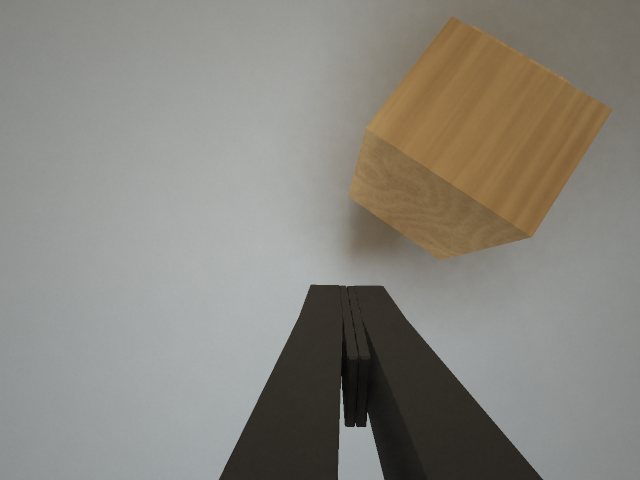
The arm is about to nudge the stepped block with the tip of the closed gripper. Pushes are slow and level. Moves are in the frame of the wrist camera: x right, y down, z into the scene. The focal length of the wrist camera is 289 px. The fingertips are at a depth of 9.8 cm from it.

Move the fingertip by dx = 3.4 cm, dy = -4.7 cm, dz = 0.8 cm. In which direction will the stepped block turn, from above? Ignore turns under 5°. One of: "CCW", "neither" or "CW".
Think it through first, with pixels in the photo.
The push goes from (345, 310) to (436, 176).
In the photo, it goes mostly up.
The center of mass is at (454, 149). Projected to the push's height, it's at (467, 135).
The push's line passes through the center of mass.
Pushing up, through the center of mass, slides it with almost no turn.
Answer: neither
